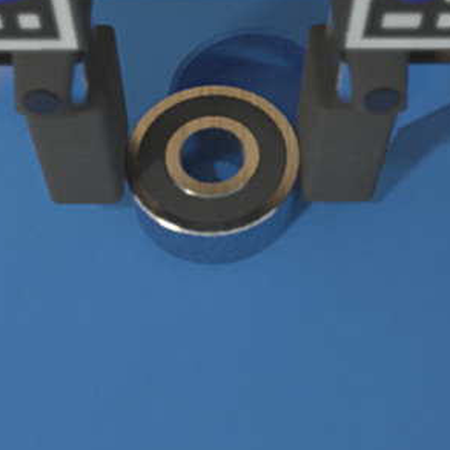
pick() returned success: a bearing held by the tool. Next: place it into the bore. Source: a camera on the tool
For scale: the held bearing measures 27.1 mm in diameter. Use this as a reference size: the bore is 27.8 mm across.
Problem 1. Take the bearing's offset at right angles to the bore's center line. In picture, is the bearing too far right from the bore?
No
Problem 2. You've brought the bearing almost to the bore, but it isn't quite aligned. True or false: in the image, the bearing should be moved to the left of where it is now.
False
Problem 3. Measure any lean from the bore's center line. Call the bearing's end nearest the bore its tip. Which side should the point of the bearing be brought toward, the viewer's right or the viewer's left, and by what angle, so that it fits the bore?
The viewer's right, 5°
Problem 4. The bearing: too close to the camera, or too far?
Too close
